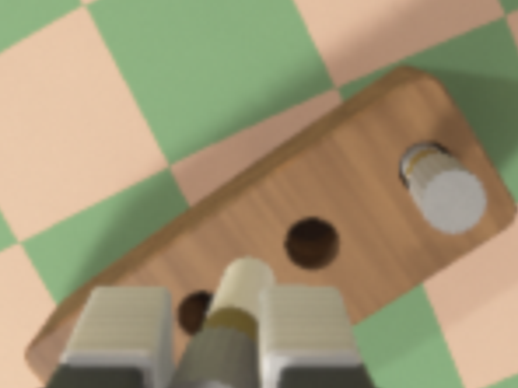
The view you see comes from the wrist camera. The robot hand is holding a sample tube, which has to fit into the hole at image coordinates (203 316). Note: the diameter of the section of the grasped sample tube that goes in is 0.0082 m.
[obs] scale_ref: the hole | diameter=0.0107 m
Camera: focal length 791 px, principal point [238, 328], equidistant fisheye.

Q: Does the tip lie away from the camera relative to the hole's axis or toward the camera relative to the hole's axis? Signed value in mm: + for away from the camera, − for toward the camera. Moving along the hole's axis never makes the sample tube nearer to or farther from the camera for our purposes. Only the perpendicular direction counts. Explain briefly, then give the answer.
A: Tip at [249, 279], hole at [203, 316]
Gap along the axis ≈ 24.5 mm
Pushed straight in, it lands at [255, 236]
Its miss has a component of 88.7 px toward the camera
Scale that way ≈ 4.9 px/mm
Offset = 88.7 / 4.9 = 18.1 mm
So: -18.1
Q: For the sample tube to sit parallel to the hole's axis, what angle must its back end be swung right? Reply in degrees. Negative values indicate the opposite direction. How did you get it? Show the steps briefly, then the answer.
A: Tip at [249, 279]
30 mm back along its center line: [224, 360]
If it were straight, that would be at [238, 360]
The difference has a component of 14.5 px left
At about 8.05 px/mm, that's 14.5 / 8.05 = 1.8 mm
Its back end leans asin(1.8 / 30) = 3° that way, so its tip points right
So: 3
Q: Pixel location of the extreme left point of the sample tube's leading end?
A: [227, 274]
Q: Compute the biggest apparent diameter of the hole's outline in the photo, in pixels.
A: 54 px
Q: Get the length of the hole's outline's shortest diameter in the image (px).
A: 50 px
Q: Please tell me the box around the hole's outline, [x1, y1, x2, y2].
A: [176, 290, 230, 340]
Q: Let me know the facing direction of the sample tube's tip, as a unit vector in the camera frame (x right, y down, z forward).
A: [0.12, -0.39, 0.91]
